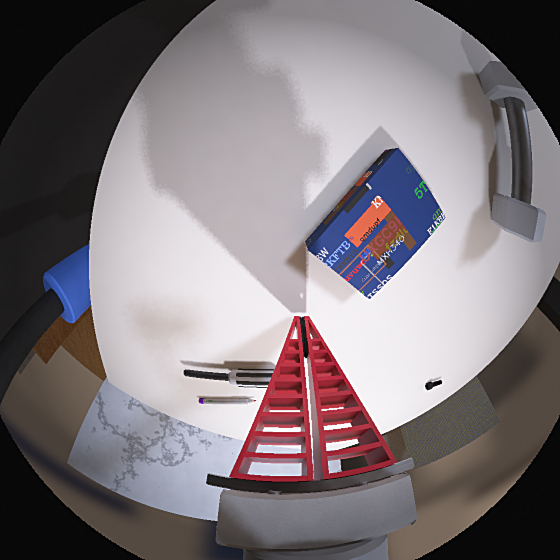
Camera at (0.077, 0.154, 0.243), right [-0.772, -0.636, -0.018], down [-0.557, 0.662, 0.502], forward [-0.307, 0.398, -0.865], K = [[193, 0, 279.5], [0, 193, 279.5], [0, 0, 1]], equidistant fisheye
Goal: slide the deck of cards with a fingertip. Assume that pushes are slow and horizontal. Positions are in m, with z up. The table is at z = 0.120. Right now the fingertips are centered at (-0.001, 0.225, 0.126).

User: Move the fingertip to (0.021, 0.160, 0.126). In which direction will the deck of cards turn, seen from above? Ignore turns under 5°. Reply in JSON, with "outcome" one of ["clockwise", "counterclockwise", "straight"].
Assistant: {"outcome": "clockwise"}

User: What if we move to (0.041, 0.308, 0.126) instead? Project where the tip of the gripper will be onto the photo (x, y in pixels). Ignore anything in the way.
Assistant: (210, 345)

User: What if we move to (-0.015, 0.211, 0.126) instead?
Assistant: (325, 317)
